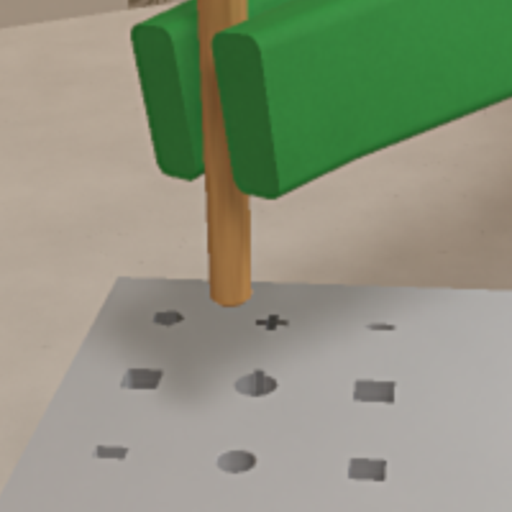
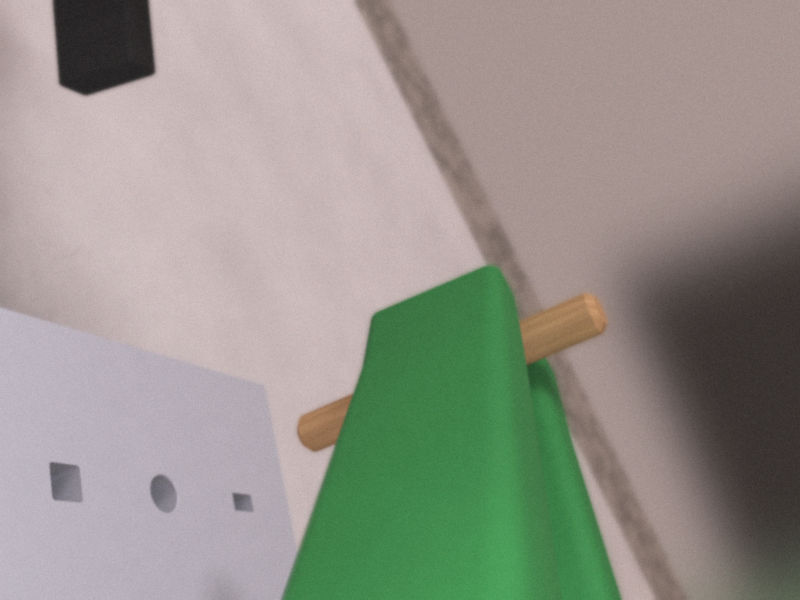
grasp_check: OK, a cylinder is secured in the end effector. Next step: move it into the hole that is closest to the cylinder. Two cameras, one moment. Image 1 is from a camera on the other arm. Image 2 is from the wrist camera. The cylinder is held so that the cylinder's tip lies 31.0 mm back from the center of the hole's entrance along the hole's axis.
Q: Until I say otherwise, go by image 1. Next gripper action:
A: It's lined up and straight, so push it straight in.
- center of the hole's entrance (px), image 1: (235, 460)
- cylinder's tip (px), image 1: (230, 300)
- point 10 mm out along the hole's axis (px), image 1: (234, 412)
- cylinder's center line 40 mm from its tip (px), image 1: (223, 34)
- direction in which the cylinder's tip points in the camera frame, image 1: [0.05, 0.80, 0.60]
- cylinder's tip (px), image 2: (304, 435)
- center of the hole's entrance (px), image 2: (164, 493)
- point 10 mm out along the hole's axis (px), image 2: (207, 475)
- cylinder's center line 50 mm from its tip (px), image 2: (577, 319)
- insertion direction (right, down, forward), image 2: [-0.85, 0.39, 0.36]
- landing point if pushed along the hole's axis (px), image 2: (164, 493)
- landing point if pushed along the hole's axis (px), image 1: (236, 460)
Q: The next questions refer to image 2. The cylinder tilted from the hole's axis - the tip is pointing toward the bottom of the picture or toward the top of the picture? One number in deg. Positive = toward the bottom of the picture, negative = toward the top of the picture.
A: 0.3
